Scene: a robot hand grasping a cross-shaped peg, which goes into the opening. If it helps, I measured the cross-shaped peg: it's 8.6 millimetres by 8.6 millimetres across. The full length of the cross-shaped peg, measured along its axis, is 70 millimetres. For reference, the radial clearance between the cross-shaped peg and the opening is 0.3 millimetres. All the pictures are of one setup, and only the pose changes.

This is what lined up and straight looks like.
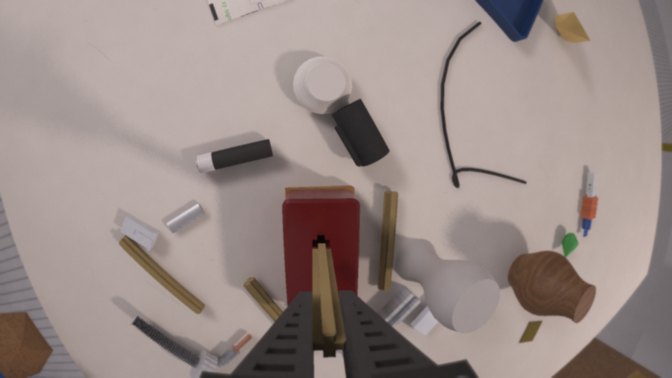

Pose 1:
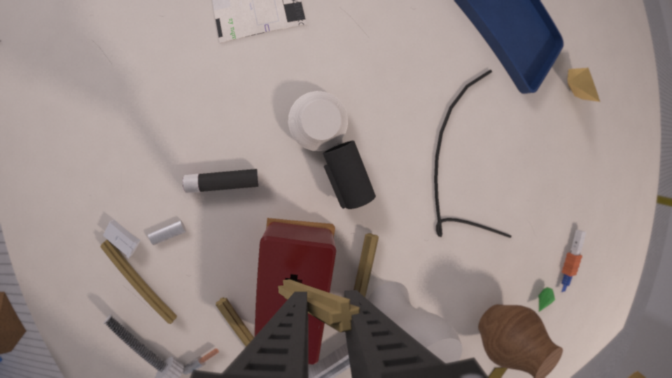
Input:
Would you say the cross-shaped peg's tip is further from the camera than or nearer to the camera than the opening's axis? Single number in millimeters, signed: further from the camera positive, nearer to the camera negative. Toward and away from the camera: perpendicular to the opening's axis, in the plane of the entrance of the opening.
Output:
-2.7
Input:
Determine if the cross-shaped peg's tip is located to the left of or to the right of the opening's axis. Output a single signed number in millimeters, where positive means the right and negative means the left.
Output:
-2.6
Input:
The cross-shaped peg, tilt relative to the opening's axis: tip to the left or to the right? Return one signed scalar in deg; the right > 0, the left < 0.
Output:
-14
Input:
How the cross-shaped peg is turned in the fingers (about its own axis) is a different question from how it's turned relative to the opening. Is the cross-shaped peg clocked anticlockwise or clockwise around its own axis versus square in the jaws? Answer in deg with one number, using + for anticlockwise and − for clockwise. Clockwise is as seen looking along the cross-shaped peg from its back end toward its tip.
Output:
3
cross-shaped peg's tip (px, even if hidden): [287, 288]
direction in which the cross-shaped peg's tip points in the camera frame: [-0.37, 0.21, 0.90]
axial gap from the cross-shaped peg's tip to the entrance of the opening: 13.4 mm

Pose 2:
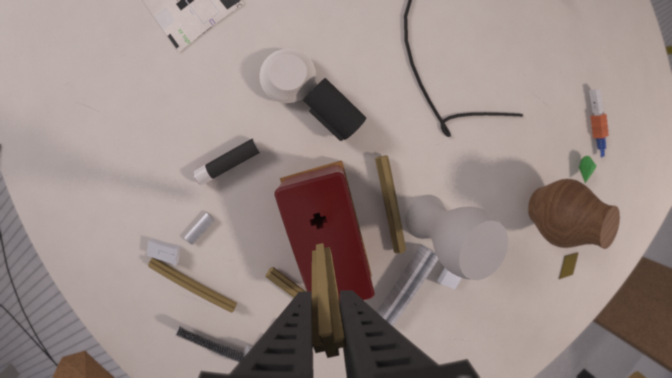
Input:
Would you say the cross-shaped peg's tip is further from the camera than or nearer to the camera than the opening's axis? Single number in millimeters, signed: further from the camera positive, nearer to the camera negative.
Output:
7.1
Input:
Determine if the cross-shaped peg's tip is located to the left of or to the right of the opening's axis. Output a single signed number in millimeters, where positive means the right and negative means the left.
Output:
3.5
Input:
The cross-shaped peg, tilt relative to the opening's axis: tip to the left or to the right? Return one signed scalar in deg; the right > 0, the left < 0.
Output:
-3
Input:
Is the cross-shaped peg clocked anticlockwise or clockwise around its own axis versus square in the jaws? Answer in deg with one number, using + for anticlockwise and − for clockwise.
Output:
14
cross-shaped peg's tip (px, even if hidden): [321, 251]
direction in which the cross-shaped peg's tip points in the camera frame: [-0.07, -0.16, 0.98]
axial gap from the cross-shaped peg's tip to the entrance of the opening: 24.0 mm

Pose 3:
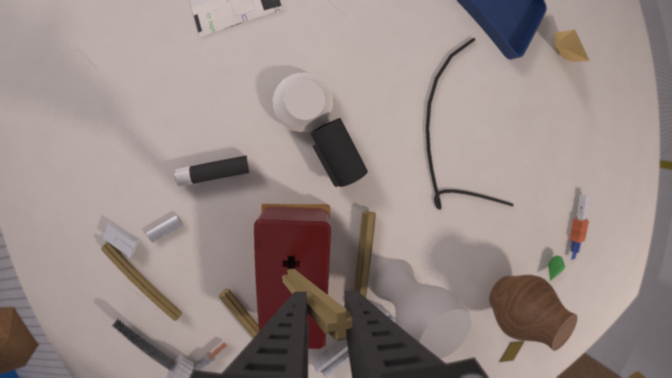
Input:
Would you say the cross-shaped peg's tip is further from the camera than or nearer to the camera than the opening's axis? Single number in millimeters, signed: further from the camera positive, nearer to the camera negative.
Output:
1.5
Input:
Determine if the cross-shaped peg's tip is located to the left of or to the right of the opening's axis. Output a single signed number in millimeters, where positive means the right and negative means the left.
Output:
1.2
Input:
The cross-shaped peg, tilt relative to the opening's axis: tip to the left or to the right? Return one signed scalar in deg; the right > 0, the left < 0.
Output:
-12
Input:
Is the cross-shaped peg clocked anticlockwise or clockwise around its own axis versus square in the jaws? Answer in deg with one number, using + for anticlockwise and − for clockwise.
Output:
2
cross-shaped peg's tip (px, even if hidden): [291, 277]
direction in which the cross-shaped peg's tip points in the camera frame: [-0.33, 0.11, 0.94]
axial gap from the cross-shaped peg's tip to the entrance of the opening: 12.8 mm

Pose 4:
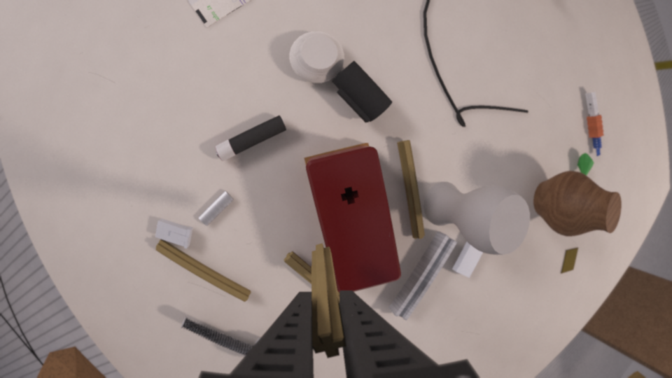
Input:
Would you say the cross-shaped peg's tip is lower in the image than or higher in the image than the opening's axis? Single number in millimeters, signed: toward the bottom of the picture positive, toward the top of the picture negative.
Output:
22.6
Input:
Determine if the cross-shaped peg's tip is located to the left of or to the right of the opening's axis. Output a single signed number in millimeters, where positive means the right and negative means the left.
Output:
-15.7
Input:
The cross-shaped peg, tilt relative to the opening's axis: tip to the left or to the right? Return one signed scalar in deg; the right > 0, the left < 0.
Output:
-1
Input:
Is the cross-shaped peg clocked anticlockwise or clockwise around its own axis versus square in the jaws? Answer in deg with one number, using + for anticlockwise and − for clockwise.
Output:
16
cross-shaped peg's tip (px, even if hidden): [321, 251]
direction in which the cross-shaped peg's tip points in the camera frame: [-0.07, -0.16, 0.98]
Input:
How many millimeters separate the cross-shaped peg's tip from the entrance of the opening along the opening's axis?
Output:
Can't tell exactly when looking along the axis: about 10 to 27 mm. A look from the side would help.

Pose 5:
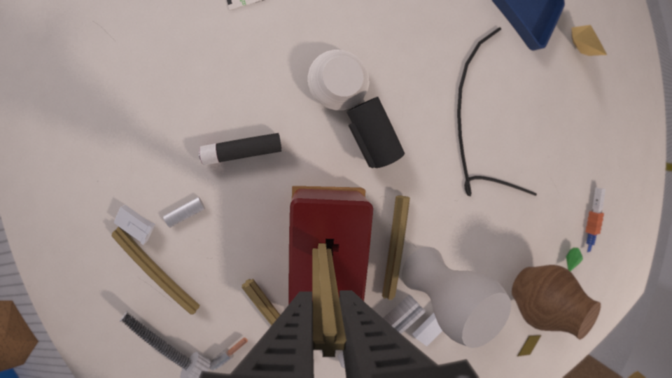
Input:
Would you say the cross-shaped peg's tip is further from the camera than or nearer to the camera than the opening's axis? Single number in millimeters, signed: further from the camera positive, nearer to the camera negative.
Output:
1.1
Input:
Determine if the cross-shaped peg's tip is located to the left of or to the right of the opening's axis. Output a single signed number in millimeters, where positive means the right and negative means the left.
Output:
-3.9
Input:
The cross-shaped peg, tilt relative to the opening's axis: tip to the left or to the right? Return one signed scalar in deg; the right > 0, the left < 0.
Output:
0
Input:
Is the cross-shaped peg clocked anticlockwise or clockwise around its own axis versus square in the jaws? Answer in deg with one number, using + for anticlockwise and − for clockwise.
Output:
-3
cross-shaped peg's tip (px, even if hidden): [321, 251]
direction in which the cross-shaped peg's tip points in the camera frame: [-0.07, -0.16, 0.98]
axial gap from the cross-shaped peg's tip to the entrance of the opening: 1.5 mm

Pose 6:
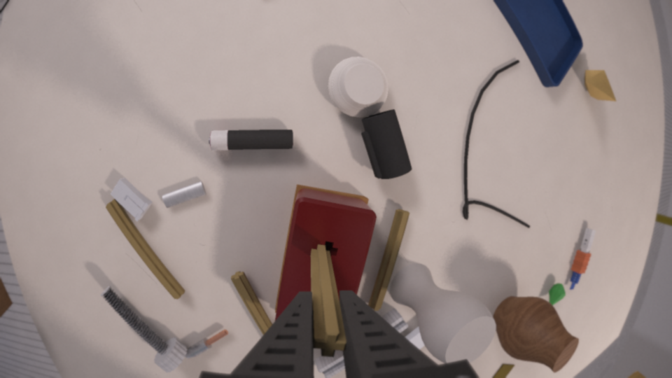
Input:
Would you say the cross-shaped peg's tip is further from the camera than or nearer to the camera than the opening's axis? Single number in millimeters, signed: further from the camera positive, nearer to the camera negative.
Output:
0.2
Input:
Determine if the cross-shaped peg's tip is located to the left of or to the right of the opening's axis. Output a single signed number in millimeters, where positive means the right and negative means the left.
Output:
-3.8
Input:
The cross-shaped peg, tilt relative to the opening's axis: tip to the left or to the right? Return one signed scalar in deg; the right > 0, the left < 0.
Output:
0
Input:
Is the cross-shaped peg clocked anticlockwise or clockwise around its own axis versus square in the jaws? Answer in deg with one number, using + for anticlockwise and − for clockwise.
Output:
-9
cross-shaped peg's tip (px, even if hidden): [320, 252]
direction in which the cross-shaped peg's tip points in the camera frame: [-0.09, -0.14, 0.99]
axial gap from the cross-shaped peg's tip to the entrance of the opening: 0.9 mm

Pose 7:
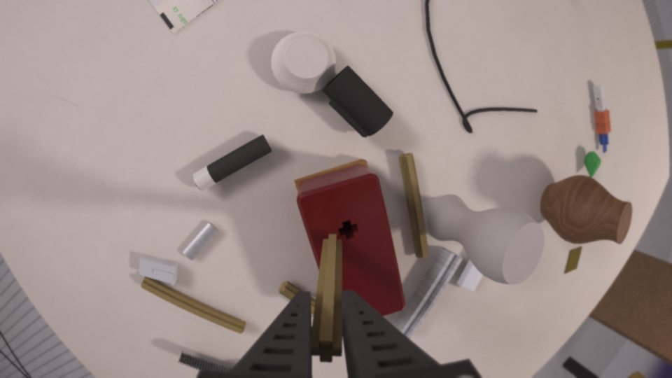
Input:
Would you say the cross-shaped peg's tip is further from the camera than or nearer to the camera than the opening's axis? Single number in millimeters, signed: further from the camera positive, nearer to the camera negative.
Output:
2.9
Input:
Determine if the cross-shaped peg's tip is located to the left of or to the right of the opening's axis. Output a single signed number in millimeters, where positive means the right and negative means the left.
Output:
-8.7
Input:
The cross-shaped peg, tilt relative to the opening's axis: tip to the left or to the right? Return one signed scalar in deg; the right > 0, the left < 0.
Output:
6
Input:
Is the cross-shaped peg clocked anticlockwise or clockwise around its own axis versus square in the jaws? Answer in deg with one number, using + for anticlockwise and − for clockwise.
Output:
0
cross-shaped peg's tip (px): [332, 242]
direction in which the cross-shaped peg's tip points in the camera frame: [0.02, -0.26, 0.97]
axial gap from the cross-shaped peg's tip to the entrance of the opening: 2.0 mm
